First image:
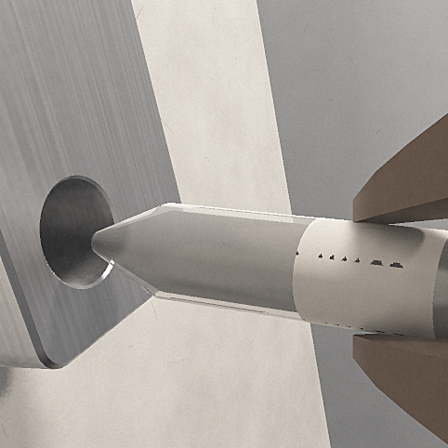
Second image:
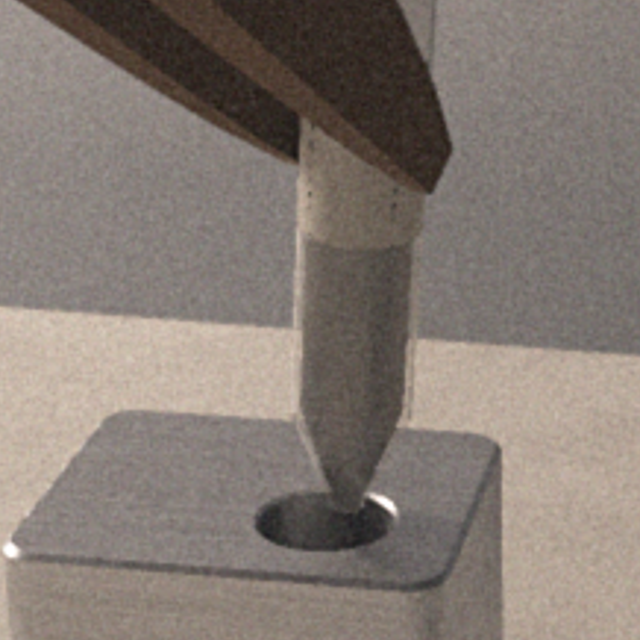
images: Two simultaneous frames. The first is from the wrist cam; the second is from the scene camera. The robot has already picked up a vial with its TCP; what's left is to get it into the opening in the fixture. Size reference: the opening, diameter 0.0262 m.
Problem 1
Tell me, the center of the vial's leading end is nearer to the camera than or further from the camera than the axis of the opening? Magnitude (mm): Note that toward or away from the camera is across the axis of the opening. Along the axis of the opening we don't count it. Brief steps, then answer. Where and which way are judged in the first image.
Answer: The first image: tip at [99, 242], opening at [82, 232]
The second image: tip at [347, 504], opening at [325, 518]
Let g be the gap along the axis, d the offset away from the first image's camera, and s the offset downward in the first image
s ≈ 2.5 mm
In the first image it looks 3.8 mm out along the axis: 0.76 g + 0.64 d - 0.01 s = 3.8
In the second image it looks 4.1 mm across the axis (right is positive): 0.58 d + 0.81 s = 4.1
Solving: g = 2.0 mm, d = 3.6 mm
=> 3.6 mm further
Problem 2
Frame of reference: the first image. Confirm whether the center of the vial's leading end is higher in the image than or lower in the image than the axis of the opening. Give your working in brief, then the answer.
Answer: Tip at [99, 242], opening at [82, 232]
Gap along the axis ≈ 2.0 mm
Pushed straight in, it lands at [92, 242]
Its miss has a component of 10.2 px toward the bottom of the picture
Scale that way ≈ 4.09 px/mm
Offset = 10.2 / 4.09 = 2.5 mm
=> Lower
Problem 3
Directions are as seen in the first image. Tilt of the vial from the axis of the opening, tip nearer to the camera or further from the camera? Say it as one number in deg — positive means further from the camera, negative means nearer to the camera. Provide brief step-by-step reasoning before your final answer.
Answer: If it were straight, the vial would be seen about 51° from end-on
It's seen about 49° from end-on
Its back end leans 51 - 49 = 2° nearer to the camera, so its tip points further from the camera
=> 2
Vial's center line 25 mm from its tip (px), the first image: [184, 253]
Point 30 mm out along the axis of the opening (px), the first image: [190, 229]
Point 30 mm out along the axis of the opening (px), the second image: [320, 371]
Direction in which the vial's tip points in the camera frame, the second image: [-0.05, 0.91, 0.40]
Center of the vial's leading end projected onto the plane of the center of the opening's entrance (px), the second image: [347, 514]
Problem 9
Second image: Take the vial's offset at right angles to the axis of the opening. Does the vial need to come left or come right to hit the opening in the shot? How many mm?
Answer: Left, 4.1 mm
